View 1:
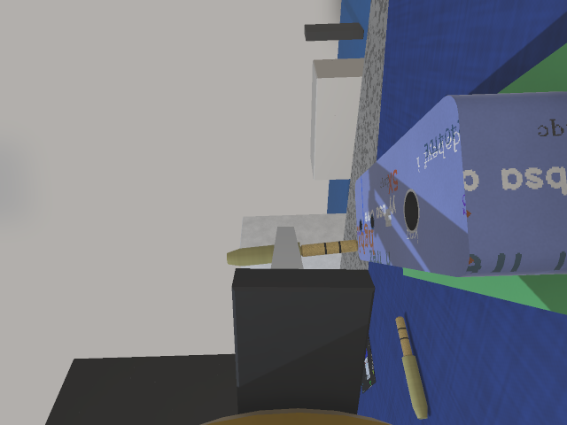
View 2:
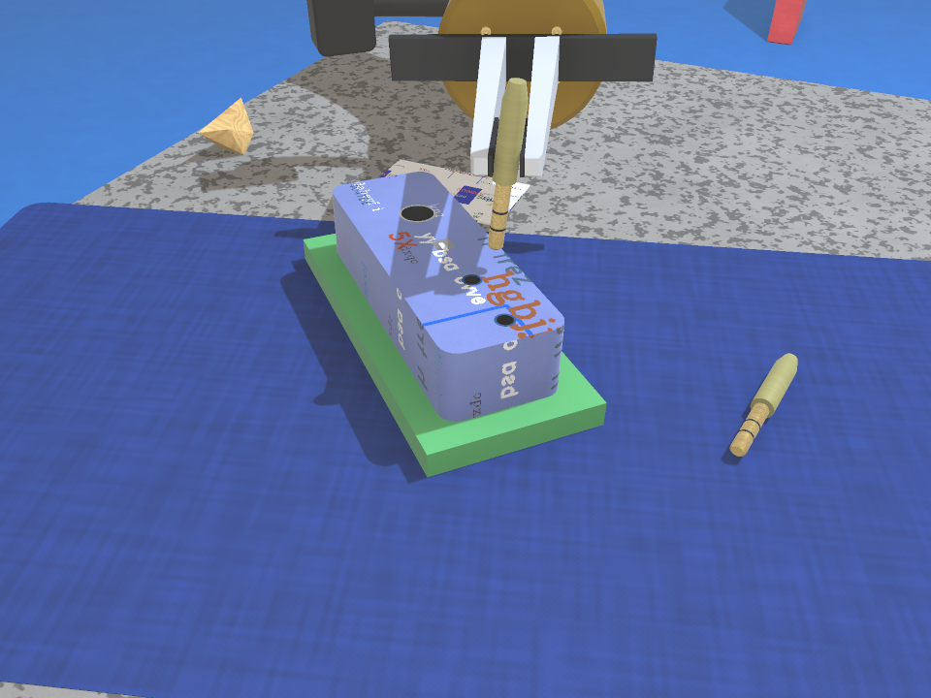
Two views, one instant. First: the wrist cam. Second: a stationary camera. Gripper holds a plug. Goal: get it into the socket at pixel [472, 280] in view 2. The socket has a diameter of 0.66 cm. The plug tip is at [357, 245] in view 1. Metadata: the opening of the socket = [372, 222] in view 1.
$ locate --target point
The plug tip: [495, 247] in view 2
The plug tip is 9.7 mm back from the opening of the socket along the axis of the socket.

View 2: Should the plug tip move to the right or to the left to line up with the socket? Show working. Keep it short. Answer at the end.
Leading end at [495, 247], socket at [472, 280]
Gap along the axis ≈ 9.7 mm
Pushed straight in, it lands at [494, 267]
Its miss has a component of 21.5 px to the right
Scale that way ≈ 2.46 px/mm
Offset = 21.5 / 2.46 = 8.7 mm
Final answer: Left

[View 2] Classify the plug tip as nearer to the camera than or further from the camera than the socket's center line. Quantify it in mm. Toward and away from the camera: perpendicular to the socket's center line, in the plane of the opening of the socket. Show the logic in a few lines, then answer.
View 2: leading end at [495, 247], socket at [472, 280]
View 1: leading end at [357, 245], socket at [372, 222]
Let g be the gap along the axis, d the offset away from view 2's camera, and s the offset to the right in view 2
s ≈ 8.8 mm
In view 2 it looks 13.4 mm out along the axis: 0.85 g + 0.53 d - 0.01 s = 13.4
In view 1 it looks 8.0 mm out along the axis: 0.97 g - 0.22 d + 0.09 s = 8.0
Solving: g = 9.7 mm, d = 9.9 mm
Final answer: Further, 9.9 mm
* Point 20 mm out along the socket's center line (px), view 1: [335, 223]
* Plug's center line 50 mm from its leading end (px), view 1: [263, 254]
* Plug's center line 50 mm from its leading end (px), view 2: [510, 130]
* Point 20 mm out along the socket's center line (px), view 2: [473, 236]
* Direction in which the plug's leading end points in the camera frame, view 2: [-0.10, 0.79, 0.60]
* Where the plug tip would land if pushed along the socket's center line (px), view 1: [376, 244]

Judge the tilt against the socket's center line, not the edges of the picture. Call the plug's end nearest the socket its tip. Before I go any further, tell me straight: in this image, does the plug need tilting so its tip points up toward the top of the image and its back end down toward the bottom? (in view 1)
No

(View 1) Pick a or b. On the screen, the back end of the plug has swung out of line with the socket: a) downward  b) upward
a
